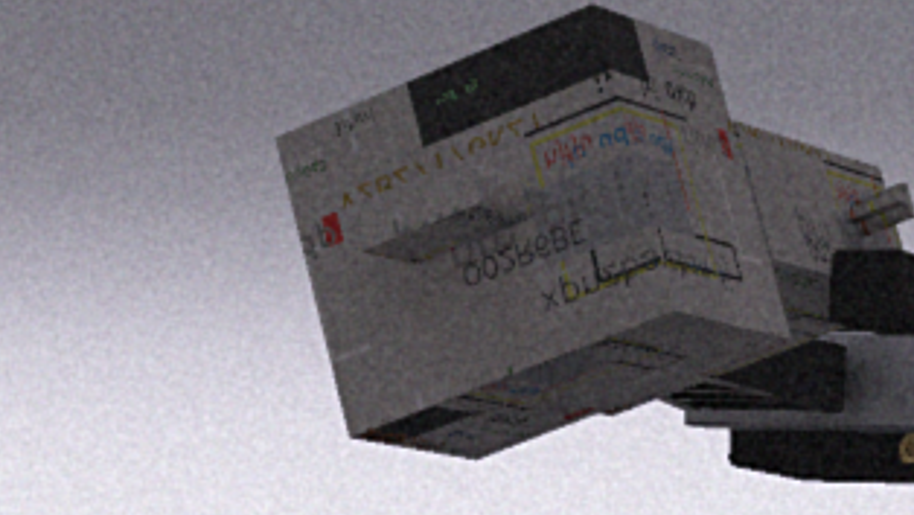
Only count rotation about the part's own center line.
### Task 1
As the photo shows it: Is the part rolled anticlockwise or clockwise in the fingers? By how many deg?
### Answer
anticlockwise, 20°
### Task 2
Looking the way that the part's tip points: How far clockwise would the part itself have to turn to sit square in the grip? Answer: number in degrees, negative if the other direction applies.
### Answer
-20
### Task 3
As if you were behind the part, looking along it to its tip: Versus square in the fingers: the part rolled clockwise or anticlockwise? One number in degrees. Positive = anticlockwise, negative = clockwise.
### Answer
-20
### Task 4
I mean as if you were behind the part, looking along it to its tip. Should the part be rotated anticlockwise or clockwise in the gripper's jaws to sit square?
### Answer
anticlockwise
